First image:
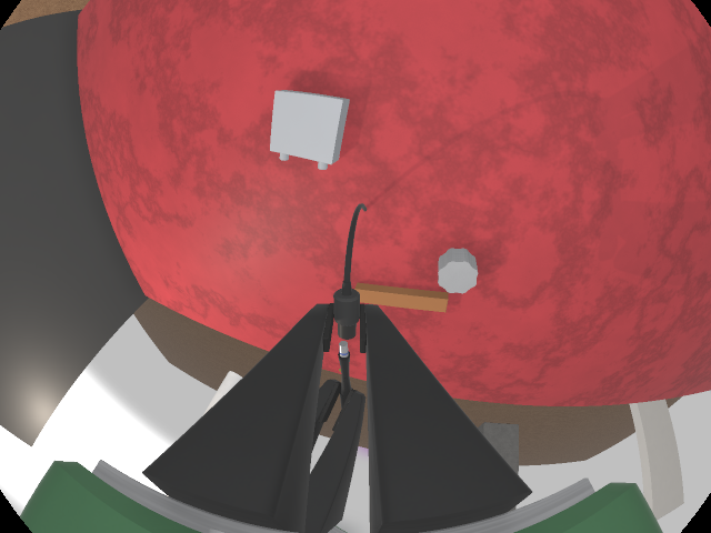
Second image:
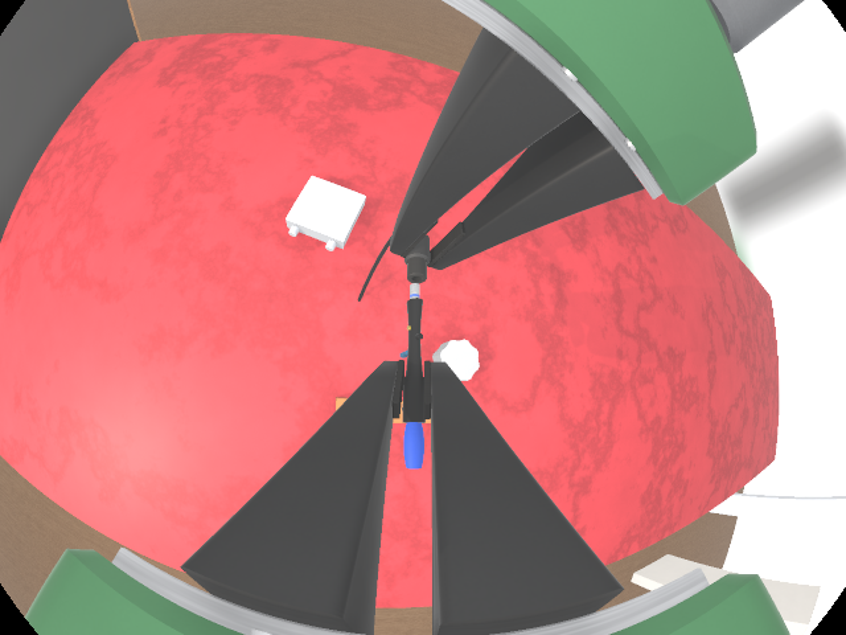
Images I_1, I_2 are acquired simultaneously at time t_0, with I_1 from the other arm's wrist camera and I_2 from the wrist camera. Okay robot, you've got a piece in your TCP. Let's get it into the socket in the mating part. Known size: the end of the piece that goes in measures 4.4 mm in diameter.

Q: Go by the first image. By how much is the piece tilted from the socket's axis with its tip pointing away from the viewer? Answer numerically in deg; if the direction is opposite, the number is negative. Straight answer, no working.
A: -1.6

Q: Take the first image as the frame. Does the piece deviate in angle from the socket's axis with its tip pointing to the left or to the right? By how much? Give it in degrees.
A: left, 1.9 deg

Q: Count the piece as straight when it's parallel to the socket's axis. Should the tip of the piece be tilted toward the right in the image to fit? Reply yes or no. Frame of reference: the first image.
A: yes

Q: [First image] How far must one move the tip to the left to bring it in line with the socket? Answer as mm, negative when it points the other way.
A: -1.9

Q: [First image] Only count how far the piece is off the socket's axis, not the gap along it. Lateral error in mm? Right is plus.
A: -1.9 mm

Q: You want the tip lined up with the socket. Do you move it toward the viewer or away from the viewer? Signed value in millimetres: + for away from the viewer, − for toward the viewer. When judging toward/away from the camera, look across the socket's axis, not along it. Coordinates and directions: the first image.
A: 1.5
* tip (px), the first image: [343, 343]
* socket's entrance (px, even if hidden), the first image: [347, 334]
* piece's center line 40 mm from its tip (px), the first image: [346, 390]
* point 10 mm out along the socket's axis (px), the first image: [347, 349]
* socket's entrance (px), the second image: [416, 279]
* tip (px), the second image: [414, 285]
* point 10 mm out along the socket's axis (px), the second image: [416, 298]
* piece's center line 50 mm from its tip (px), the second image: [414, 400]
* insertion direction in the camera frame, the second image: [0.01, -0.90, 0.44]
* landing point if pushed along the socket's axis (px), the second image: [415, 276]
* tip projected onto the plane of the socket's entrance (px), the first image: [343, 336]

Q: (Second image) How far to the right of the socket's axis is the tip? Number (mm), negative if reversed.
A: -0.7
